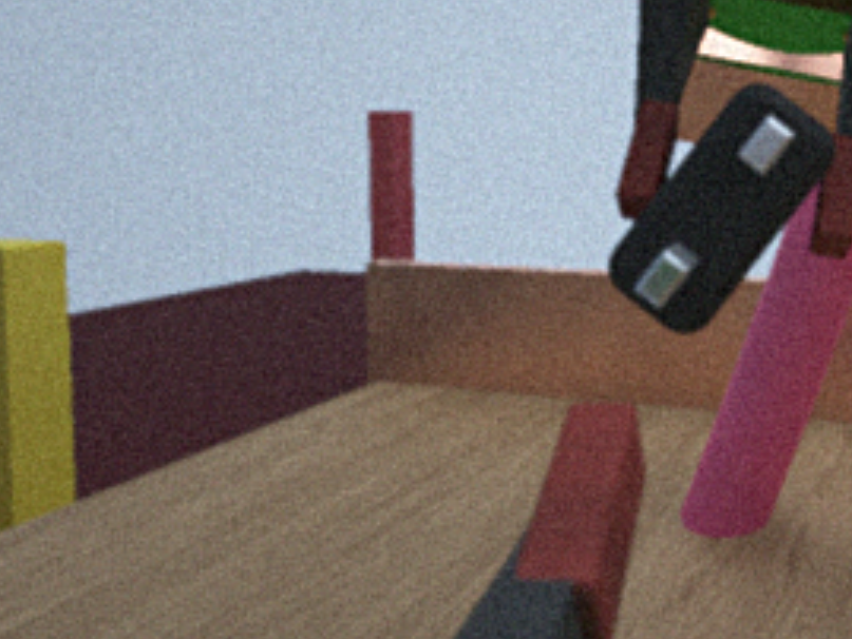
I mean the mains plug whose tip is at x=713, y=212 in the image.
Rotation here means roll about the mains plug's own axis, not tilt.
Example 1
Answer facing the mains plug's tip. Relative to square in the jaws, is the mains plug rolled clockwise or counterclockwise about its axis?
clockwise
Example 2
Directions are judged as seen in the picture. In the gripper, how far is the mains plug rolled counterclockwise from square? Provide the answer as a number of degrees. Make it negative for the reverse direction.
-27.3
